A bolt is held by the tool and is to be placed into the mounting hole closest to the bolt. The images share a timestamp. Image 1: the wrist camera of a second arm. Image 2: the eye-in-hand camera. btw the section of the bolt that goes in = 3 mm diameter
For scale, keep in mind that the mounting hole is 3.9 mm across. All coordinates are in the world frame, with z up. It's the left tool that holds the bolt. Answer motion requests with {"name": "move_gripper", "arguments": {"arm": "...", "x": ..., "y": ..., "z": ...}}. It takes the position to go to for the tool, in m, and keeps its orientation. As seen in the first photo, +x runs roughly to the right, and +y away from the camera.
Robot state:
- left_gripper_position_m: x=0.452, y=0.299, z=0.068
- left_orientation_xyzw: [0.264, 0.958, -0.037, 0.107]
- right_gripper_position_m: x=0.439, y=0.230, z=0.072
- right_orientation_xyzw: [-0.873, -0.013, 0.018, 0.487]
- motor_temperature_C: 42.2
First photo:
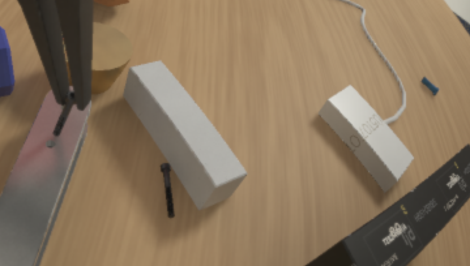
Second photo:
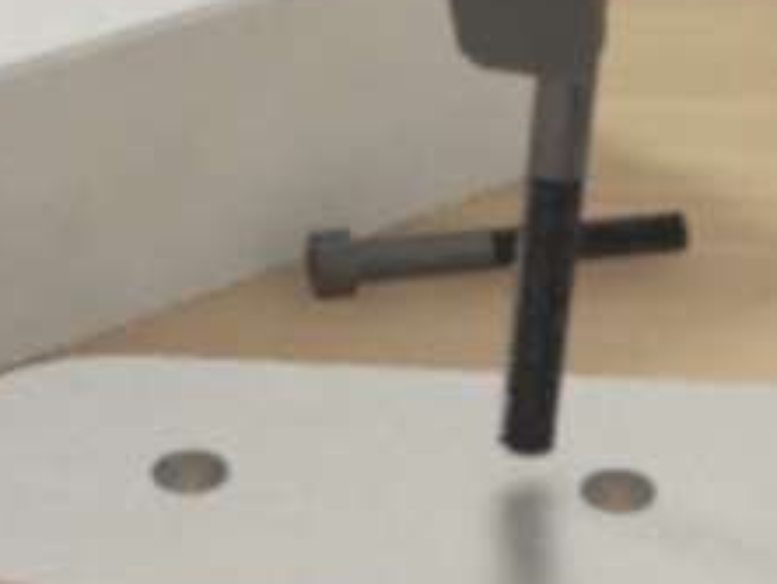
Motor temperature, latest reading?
42.2 C
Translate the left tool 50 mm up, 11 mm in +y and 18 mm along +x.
{"name": "move_gripper", "arguments": {"arm": "left", "x": 0.470, "y": 0.310, "z": 0.118}}
